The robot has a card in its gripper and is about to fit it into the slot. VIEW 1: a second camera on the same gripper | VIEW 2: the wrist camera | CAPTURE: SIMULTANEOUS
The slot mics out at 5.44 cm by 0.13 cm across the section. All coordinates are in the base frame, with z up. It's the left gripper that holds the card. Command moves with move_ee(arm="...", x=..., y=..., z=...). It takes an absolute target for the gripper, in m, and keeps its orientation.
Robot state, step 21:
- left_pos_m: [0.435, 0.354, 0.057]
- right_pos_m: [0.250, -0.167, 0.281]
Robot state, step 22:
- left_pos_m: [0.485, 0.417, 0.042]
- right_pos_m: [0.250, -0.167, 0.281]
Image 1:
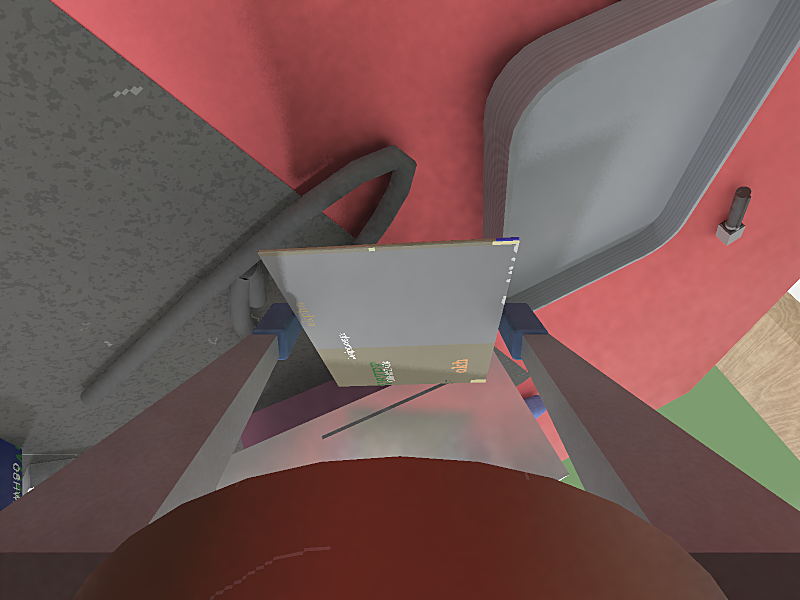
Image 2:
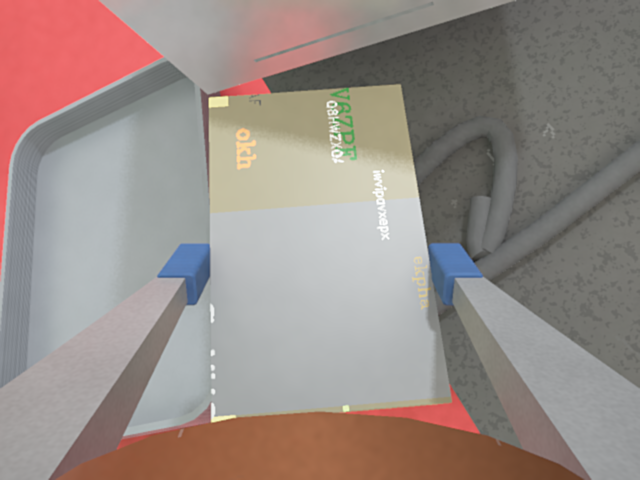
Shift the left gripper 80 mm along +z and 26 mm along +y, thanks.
move_ee(arm="left", x=0.485, y=0.443, z=0.122)
